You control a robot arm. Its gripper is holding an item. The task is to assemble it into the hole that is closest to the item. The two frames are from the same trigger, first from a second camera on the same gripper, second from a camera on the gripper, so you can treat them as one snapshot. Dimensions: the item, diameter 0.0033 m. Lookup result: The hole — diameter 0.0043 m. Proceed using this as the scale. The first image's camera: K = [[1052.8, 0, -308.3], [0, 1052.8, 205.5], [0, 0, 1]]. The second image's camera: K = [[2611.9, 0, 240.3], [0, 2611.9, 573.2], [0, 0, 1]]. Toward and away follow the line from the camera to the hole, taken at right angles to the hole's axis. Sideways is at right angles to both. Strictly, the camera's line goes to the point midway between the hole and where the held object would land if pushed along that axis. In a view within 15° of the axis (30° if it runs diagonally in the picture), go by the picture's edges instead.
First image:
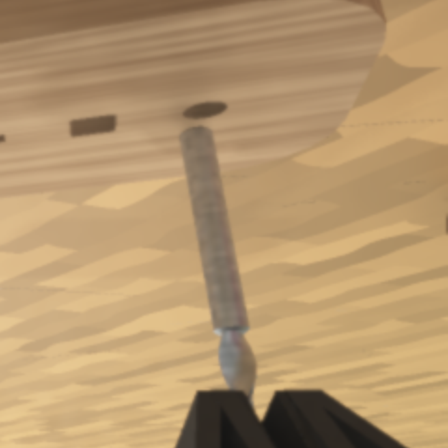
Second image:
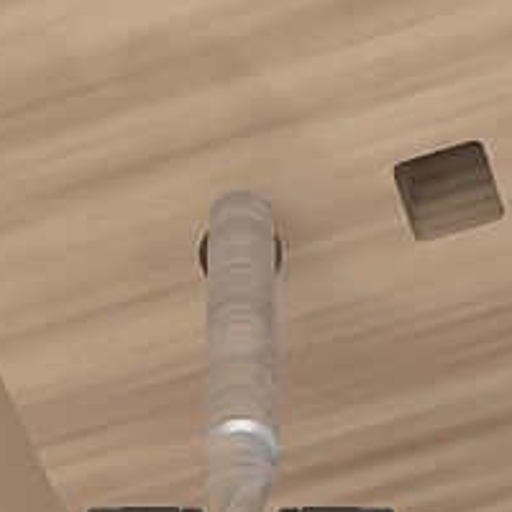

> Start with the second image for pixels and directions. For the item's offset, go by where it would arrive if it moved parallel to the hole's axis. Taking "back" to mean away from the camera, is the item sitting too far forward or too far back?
too far forward
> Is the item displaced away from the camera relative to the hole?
No
